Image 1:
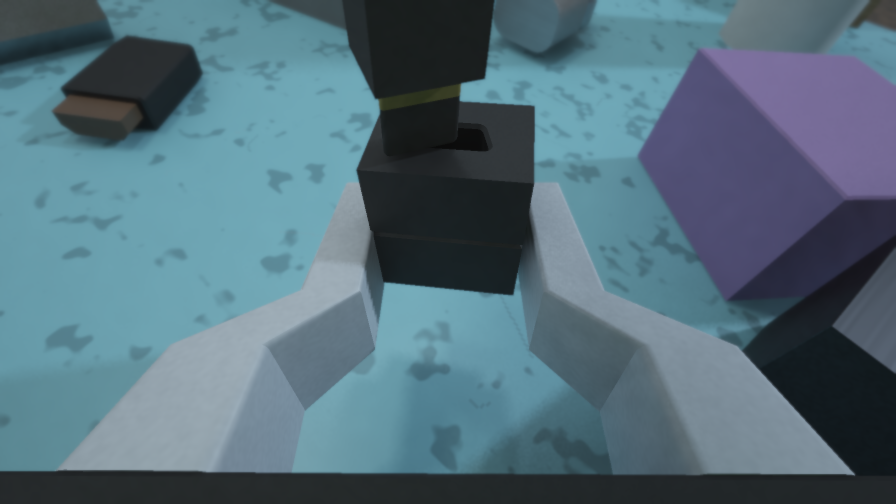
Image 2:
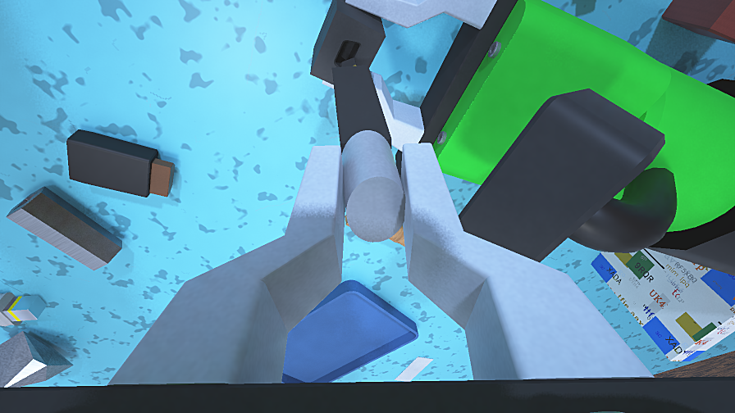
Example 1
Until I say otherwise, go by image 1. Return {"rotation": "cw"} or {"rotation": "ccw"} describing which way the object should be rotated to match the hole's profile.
{"rotation": "cw"}
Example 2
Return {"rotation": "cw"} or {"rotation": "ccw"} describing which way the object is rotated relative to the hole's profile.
{"rotation": "ccw"}
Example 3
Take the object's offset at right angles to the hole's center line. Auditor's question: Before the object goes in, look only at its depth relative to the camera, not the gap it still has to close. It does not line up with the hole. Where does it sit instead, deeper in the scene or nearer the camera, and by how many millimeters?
Nearer the camera, 1.8 mm
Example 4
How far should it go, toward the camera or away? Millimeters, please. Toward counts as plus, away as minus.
-1.8 mm
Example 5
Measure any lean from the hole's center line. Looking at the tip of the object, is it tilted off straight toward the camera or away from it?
Away
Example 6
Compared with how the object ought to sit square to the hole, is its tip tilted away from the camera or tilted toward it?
Away from the camera
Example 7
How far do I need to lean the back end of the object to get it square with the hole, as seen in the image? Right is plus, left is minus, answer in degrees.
-3°
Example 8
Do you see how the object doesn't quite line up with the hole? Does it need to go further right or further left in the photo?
It needs to go further right.
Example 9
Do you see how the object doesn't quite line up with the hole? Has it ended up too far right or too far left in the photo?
It's ended up too far left.
